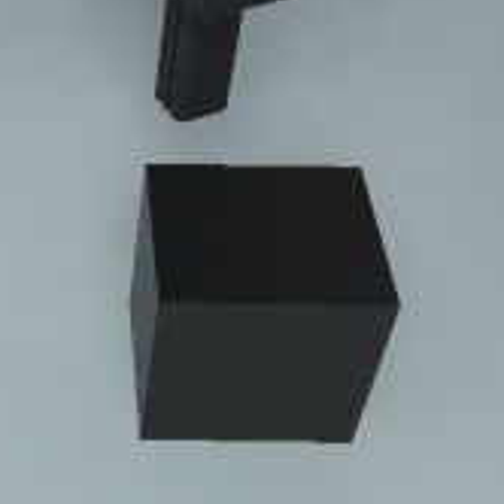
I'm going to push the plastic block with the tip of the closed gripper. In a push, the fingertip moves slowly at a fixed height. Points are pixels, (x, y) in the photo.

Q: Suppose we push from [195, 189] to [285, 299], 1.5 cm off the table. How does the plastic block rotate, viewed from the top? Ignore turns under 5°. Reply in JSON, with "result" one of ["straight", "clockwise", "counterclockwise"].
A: {"result": "clockwise"}
